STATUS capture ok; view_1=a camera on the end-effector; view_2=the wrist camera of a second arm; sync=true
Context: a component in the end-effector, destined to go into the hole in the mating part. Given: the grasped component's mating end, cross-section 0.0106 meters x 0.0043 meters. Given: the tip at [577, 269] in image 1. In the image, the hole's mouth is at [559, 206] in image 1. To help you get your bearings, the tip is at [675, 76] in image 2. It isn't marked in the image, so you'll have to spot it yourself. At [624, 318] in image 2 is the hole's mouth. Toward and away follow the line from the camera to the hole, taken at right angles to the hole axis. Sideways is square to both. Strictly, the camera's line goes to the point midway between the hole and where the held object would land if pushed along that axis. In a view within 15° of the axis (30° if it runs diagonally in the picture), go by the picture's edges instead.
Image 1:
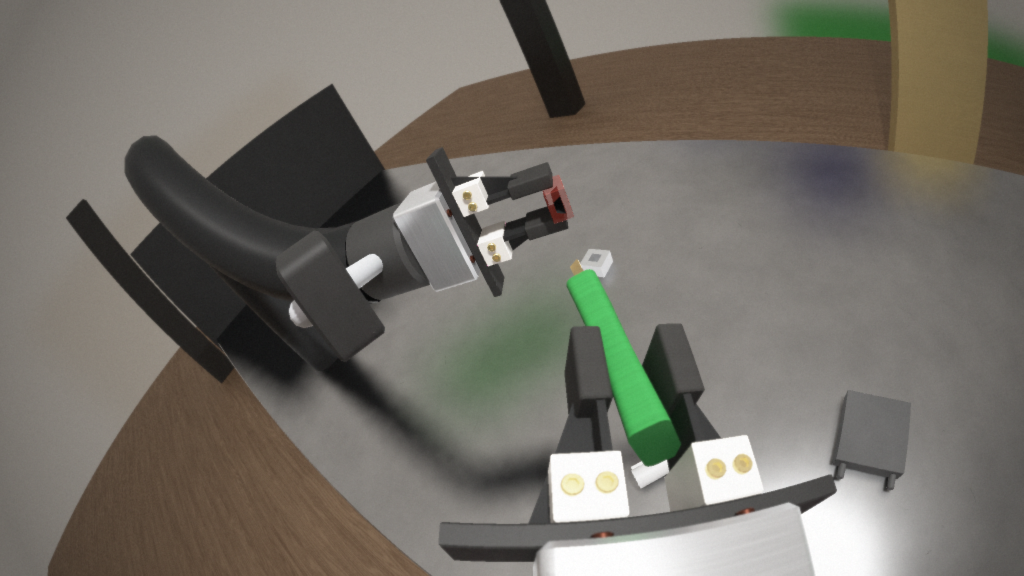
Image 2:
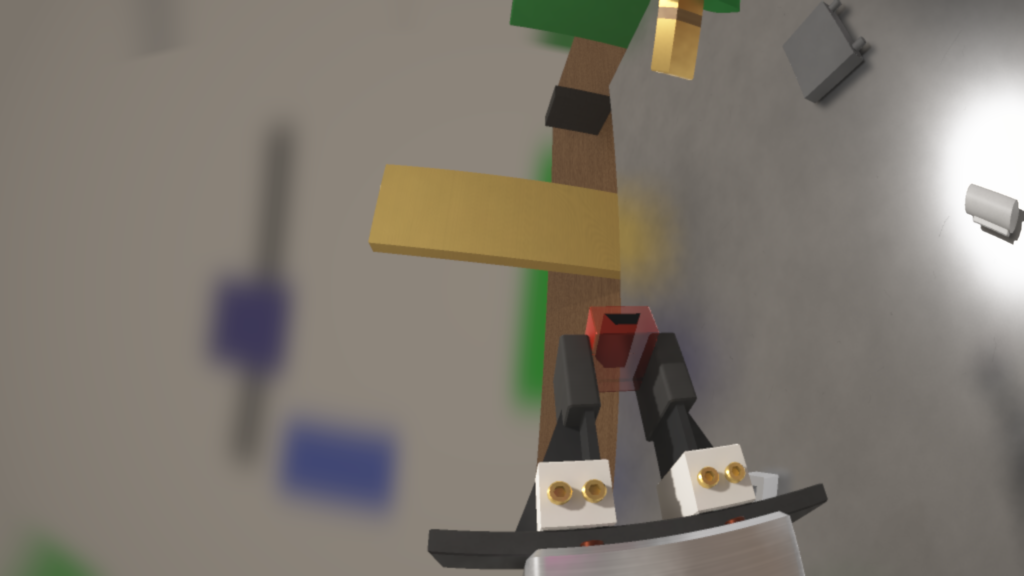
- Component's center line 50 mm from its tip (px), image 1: [616, 351]
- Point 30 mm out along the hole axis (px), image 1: [565, 227]
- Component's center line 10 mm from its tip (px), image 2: [682, 33]
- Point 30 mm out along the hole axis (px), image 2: [644, 229]
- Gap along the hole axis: 68.8 mm
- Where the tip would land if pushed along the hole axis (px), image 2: [630, 318]
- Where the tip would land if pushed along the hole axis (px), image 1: [560, 209]

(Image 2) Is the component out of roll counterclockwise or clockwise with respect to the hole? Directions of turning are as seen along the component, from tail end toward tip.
Counterclockwise

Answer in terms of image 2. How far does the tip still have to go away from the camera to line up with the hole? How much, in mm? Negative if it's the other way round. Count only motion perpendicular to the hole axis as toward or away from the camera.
-0.7

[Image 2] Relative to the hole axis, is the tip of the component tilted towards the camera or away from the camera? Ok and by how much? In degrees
Towards, 8°

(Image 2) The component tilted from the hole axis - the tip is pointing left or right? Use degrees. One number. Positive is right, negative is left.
-2

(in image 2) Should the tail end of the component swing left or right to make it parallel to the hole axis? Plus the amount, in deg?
Left, 2°
